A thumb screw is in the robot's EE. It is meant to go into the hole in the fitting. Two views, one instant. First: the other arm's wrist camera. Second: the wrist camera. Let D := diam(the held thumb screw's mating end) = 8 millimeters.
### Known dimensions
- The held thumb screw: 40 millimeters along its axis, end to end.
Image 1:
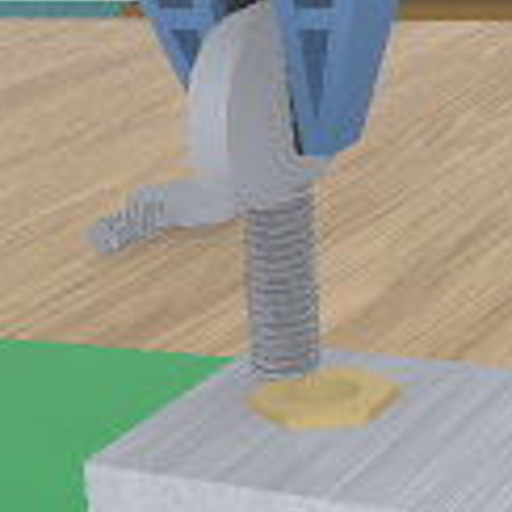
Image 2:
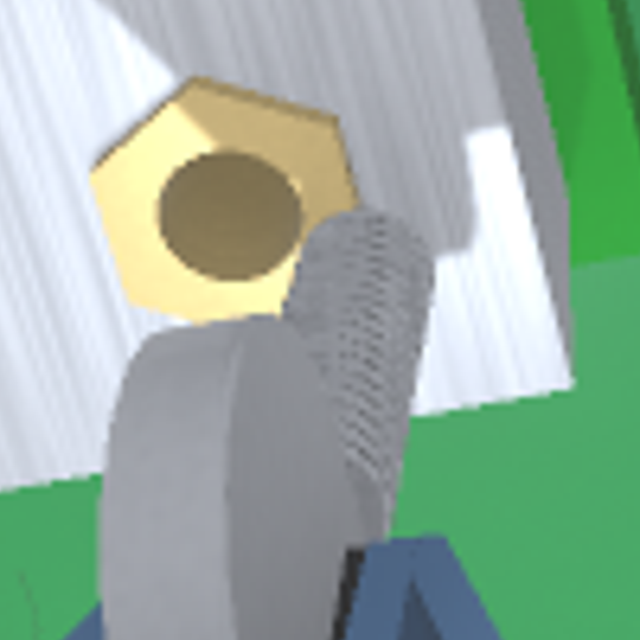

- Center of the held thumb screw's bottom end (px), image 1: (285, 367)
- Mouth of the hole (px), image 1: (322, 390)
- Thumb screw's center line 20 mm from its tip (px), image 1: (276, 194)
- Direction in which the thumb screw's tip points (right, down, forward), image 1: [0.08, 0.94, 0.34]
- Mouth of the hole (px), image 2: (229, 216)
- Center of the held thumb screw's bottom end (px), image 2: (366, 268)
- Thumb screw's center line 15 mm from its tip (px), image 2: (326, 433)
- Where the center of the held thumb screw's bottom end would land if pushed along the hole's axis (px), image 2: (367, 265)
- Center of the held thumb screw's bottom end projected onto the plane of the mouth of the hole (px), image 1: (286, 370)
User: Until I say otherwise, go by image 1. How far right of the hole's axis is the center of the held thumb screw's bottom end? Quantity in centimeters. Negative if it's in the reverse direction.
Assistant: -0.38
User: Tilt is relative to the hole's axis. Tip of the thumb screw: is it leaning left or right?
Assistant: Left.
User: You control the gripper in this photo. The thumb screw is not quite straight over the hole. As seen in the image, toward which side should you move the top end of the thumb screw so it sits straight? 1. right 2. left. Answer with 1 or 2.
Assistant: 2
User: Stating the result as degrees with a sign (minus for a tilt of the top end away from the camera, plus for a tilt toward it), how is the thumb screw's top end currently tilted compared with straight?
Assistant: +2°
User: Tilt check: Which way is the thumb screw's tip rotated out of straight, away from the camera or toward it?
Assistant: The tip is rotated 2° away from the camera.
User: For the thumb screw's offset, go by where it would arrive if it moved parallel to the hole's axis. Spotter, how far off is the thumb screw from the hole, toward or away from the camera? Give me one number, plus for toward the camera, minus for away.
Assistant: -7.3 mm
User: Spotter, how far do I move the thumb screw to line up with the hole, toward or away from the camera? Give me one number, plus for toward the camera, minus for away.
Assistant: +7.3 mm
